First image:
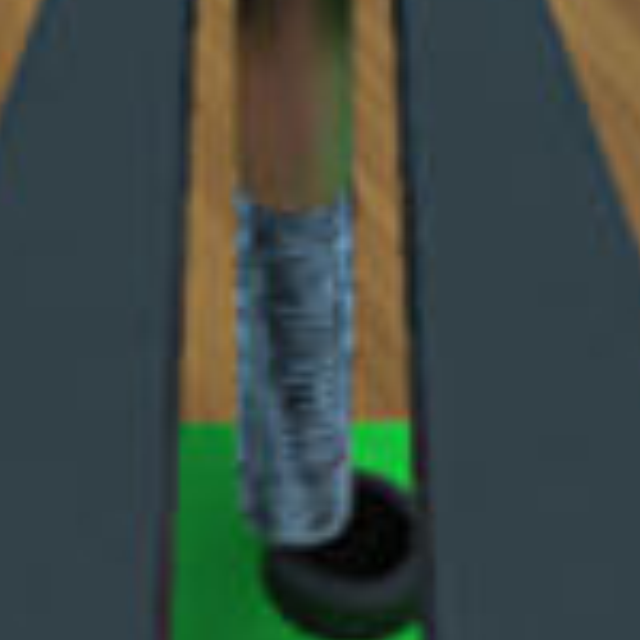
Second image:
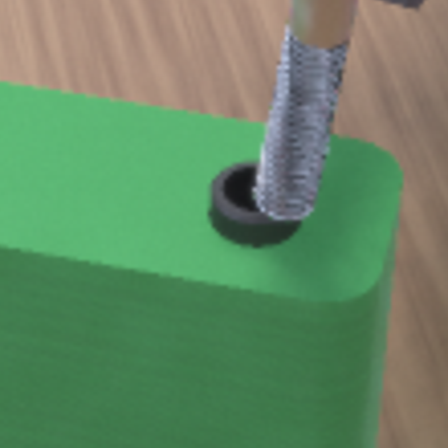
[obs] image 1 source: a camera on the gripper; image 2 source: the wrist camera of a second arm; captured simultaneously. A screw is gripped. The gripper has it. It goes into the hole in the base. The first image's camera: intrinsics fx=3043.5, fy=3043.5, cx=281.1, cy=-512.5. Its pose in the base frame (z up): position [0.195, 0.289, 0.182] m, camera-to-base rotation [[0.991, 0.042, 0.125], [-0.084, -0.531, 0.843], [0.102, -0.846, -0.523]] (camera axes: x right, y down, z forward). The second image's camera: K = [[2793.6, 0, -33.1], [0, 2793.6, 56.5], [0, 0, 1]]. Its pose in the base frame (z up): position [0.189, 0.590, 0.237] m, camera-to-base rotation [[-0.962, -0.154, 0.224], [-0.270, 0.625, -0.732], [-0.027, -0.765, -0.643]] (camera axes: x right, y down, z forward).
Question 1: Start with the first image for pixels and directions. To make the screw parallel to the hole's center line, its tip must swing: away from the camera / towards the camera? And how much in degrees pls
Away, 1°
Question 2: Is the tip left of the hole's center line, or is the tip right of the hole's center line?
Left
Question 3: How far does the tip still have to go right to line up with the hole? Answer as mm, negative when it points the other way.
+3.2
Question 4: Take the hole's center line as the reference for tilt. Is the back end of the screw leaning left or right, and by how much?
Left, 6°
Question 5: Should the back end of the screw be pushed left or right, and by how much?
Right, 6°
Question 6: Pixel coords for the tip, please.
(295, 504)
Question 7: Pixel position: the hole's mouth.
(352, 530)
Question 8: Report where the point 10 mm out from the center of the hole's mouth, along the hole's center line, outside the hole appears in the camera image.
(375, 398)
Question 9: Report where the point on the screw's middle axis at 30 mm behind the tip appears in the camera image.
(294, 58)
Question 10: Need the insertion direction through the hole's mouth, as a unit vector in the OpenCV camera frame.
[-0.10, 0.85, 0.52]
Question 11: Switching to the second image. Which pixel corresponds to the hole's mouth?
(256, 189)
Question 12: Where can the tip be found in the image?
(284, 199)
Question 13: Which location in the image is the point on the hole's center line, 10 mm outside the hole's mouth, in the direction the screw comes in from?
(260, 110)
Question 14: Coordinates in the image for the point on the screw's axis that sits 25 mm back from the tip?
(323, 9)
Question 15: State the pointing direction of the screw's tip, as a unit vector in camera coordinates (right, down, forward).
[-0.06, 0.72, 0.70]
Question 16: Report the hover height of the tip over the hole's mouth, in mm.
0.5 mm
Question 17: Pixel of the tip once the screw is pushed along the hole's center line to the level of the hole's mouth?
(284, 203)
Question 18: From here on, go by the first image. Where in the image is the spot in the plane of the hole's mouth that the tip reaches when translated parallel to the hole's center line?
(294, 510)
